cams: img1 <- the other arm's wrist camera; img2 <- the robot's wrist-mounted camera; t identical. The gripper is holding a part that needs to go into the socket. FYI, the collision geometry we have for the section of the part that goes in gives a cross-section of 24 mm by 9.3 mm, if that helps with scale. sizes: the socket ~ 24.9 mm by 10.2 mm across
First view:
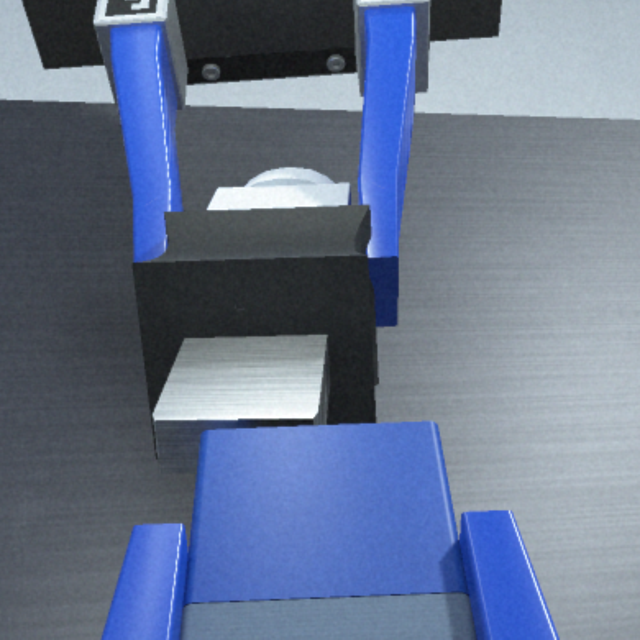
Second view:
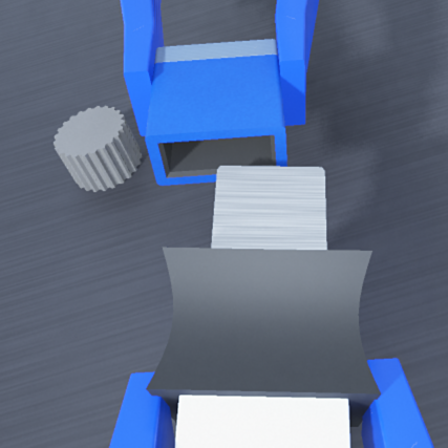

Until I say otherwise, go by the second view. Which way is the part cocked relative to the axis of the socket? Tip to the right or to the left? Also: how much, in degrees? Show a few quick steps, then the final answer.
Tip at [271, 175]
50 mm back along its center line: [265, 408]
If it were straight, that would be at [285, 389]
The difference has a component of 18.9 px to the left
At about 5.49 px/mm, that's 18.9 / 5.49 = 3.4 mm
Its rear end leans asin(3.4 / 50) = 4° that way, so its tip points to the right
Answer: right, 4°

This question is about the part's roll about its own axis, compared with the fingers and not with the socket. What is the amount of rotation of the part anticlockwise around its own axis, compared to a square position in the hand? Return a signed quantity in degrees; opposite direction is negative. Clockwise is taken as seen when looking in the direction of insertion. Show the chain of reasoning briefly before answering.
Across its tip, its midline runs from [221, 175] to [320, 176]
Square in the fingers, that would run from [221, 174] to [320, 176]
So it's rolled about 1° anticlockwise
Answer: 1

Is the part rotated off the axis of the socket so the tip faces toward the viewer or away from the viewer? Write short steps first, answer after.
If it were straight, the part would be seen about 48° from end-on
It's seen about 61° from end-on
Its rear end leans 61 - 48 = 13° away from the viewer, so its tip points toward the viewer
Answer: toward

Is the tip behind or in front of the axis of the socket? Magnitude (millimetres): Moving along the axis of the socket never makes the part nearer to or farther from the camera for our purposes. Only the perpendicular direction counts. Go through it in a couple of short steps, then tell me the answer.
The second view: tip at [271, 175], socket at [218, 157]
The first view: tip at [236, 446], socket at [321, 472]
Let g be the gap along the axis, d the offset away from the second view's camera, and s the offset to the right in the second view
s ≈ 12.1 mm
In the second view it looks 4.2 mm out along the axis: 0.73 g + 0.69 d - 0.04 s = 4.2
In the first view it looks 4.0 mm out along the axis: 0.72 g - 0.69 d - 0.04 s = 4.0
Solving: g = 6.3 mm, d = 0.1 mm
Answer: behind, 0.1 mm

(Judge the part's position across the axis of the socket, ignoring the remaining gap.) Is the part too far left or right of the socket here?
right

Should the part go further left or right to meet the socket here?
left

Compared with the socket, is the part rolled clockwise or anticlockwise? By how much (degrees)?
clockwise, 2°
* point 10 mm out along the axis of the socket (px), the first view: [319, 420]
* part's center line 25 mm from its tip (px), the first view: [257, 363]
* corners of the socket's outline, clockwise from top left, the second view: [162, 145], [270, 138], [272, 167], [169, 175]
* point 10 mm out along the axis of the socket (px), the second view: [218, 189]
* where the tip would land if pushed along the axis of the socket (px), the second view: [269, 155]
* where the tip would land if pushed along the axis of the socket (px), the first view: [234, 479]

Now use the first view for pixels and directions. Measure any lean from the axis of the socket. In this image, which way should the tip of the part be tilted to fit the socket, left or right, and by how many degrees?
Right, 5 degrees

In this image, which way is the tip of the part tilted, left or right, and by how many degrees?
Left, 5 degrees
